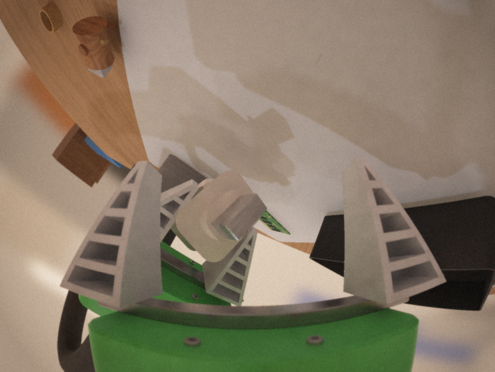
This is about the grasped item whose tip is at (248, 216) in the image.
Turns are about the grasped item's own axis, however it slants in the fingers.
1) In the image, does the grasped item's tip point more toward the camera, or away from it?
Toward
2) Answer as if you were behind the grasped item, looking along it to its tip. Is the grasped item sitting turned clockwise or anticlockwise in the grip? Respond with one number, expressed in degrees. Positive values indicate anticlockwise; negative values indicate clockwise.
+15
